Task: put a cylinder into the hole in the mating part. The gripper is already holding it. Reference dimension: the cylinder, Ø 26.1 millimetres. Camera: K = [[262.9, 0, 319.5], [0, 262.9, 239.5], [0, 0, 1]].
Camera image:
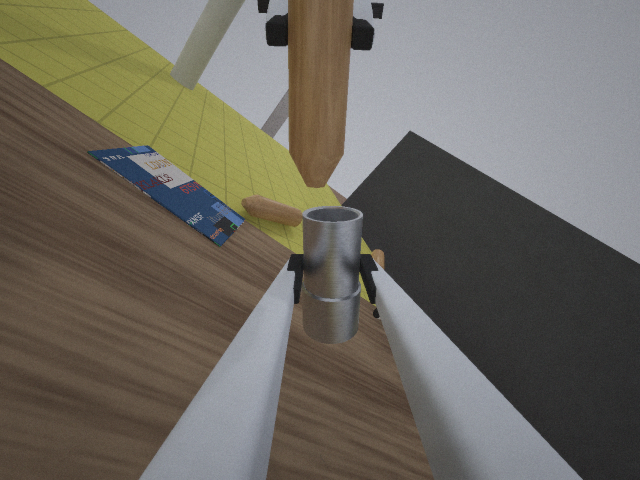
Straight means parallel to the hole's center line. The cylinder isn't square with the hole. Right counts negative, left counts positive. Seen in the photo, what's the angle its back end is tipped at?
-2°

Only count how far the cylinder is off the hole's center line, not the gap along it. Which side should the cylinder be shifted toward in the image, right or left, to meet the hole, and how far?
Right, 8.7 mm

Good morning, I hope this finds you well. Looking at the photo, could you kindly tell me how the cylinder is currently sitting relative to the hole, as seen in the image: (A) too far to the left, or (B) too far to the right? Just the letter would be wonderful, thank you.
A
